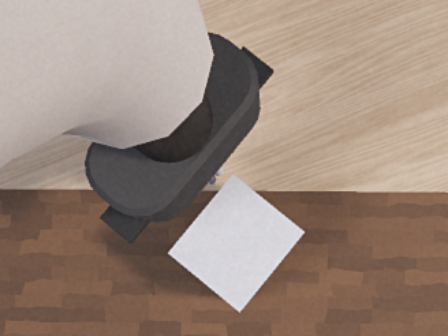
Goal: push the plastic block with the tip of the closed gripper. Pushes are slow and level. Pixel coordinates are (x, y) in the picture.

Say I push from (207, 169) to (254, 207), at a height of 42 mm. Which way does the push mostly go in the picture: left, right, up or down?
right

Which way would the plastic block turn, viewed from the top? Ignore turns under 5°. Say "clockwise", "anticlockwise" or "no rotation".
clockwise
